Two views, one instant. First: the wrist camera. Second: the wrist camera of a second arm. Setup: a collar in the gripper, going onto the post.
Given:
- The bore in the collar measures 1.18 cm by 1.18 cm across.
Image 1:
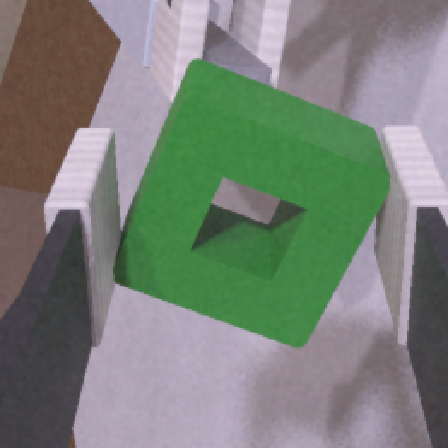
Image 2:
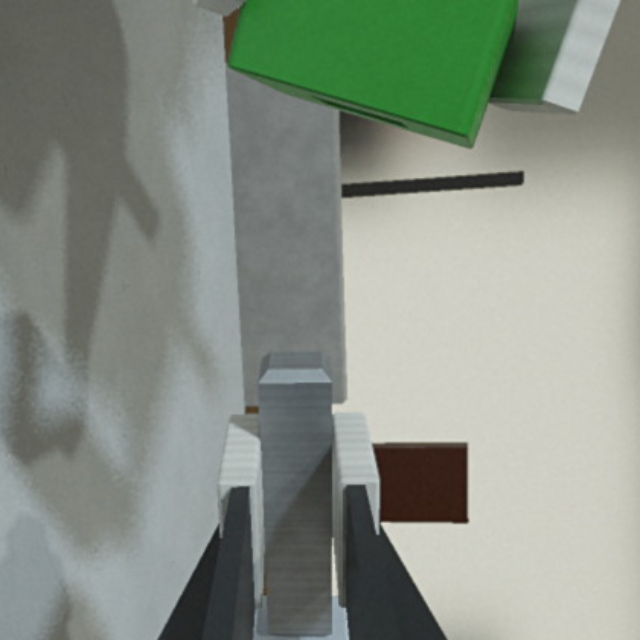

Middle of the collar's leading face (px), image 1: x=247, y=178
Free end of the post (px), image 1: x=243, y=96
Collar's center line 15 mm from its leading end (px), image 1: x=247, y=225
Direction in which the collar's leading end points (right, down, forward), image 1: [0.03, -0.42, 0.91]
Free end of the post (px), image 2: x=295, y=360
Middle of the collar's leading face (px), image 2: x=361, y=112
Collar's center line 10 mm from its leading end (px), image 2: x=386, y=28
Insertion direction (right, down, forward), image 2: [0.02, 0.89, 0.45]
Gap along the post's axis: 32 mm
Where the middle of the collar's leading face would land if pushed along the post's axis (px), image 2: x=357, y=351
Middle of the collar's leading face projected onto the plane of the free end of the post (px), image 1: x=192, y=112
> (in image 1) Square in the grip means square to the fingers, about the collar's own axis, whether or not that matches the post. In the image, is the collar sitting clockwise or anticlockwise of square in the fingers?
clockwise
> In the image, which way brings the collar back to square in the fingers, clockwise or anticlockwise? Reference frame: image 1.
anticlockwise
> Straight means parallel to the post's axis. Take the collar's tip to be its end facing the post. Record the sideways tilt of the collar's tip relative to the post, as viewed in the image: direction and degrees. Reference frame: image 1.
Right, 17°
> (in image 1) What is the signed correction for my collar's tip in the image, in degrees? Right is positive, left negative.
-17°
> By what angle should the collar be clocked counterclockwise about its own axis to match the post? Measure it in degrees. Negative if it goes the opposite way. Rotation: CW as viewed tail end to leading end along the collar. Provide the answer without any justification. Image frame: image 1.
13
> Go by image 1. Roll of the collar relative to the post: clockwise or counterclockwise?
Clockwise
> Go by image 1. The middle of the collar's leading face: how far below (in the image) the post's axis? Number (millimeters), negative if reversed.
2
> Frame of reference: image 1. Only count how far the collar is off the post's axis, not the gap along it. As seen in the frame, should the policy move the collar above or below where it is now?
Above
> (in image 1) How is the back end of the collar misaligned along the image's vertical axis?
Tilted down
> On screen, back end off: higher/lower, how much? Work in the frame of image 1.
Lower, 3°
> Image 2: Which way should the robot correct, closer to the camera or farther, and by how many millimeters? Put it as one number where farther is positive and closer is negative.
-4 mm
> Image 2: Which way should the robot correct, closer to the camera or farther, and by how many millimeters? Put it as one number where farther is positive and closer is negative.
-4 mm
